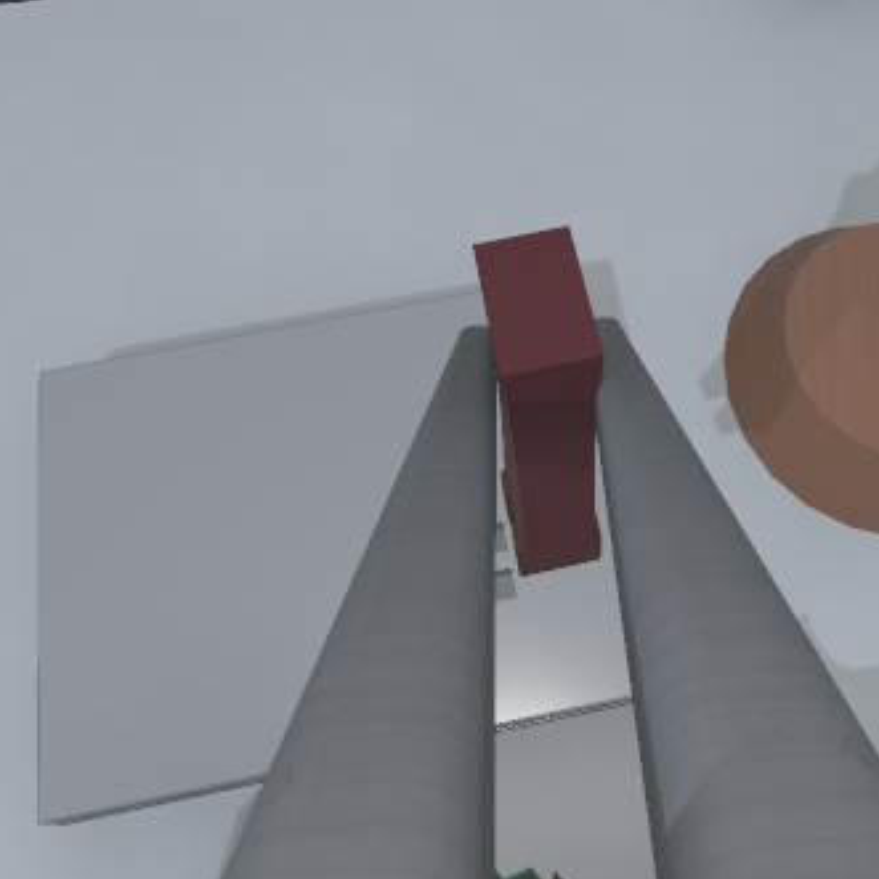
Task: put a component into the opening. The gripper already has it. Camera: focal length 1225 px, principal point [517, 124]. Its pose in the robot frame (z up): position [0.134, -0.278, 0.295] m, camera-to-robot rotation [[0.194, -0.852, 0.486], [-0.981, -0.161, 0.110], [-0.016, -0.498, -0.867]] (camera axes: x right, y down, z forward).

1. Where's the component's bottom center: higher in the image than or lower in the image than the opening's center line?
Lower
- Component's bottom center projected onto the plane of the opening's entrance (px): [549, 574]
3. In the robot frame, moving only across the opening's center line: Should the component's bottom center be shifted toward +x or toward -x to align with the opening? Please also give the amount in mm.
-x, 1 mm
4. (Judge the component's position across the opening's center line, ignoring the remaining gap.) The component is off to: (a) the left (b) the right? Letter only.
b
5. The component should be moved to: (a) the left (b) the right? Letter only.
a
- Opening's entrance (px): [473, 566]
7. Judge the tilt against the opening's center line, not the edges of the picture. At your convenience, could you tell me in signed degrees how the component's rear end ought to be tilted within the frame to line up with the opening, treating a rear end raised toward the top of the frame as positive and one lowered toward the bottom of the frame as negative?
-7°
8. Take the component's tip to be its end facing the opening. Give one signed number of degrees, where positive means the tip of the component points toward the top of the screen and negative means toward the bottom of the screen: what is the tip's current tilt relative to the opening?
-7
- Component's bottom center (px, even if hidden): [551, 529]
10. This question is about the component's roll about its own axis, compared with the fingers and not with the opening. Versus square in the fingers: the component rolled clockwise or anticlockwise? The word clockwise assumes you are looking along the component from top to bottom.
Anticlockwise
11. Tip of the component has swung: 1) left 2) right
2
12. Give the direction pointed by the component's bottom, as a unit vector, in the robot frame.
[-0.11, -0.05, -0.99]
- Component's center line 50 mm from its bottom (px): [539, 352]
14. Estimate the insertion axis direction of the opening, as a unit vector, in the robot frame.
[0.00, 0.00, -1.00]
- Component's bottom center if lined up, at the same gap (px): [461, 520]
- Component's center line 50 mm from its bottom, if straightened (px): [556, 413]
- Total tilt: 7°
